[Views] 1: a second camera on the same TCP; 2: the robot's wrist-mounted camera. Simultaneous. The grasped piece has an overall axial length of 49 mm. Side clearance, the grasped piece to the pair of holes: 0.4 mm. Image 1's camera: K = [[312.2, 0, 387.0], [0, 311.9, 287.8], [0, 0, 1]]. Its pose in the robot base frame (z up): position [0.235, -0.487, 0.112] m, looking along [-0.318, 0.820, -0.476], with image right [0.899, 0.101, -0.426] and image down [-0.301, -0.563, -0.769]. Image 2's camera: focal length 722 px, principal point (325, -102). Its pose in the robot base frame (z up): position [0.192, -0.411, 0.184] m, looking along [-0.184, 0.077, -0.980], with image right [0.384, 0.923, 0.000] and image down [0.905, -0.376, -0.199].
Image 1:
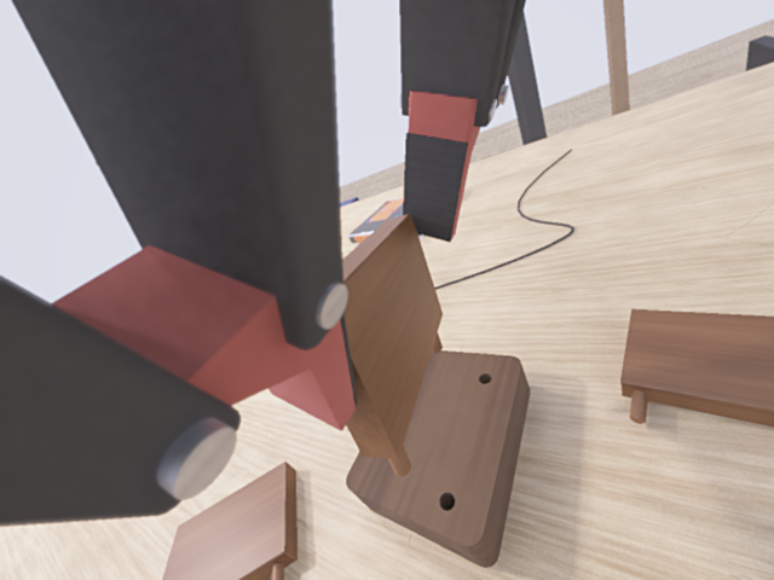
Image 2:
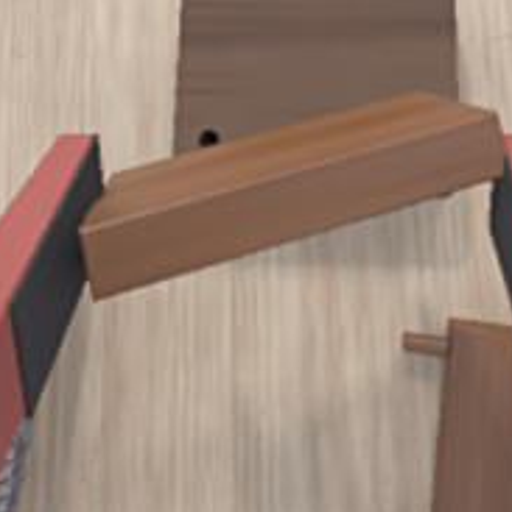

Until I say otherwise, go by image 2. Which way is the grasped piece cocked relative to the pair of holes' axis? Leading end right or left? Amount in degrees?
left, 11 deg

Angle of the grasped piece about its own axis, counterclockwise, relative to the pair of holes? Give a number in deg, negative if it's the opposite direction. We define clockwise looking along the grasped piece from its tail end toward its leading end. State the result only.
14

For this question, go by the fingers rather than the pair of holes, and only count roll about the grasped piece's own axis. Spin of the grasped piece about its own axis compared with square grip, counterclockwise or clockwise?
counterclockwise

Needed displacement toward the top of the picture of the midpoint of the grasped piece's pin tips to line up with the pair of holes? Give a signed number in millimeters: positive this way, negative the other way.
-3.0
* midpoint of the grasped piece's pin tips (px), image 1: (424, 397)
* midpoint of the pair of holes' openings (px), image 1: (468, 431)
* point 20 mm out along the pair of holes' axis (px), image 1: (449, 397)
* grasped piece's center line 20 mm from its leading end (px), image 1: (403, 342)
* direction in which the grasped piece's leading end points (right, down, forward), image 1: [0.33, 0.87, 0.36]
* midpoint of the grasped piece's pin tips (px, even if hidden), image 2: (269, 145)
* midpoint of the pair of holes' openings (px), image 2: (307, 141)
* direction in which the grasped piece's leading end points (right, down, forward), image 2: [-0.18, 0.18, 0.97]
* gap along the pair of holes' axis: 28.4 mm
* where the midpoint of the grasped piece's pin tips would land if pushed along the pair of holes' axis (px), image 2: (278, 128)
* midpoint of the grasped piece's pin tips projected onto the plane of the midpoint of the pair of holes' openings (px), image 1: (455, 447)

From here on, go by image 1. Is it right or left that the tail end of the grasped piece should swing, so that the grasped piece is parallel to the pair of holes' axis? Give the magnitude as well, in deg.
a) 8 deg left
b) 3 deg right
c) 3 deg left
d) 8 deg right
a

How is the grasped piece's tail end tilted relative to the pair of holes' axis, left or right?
right
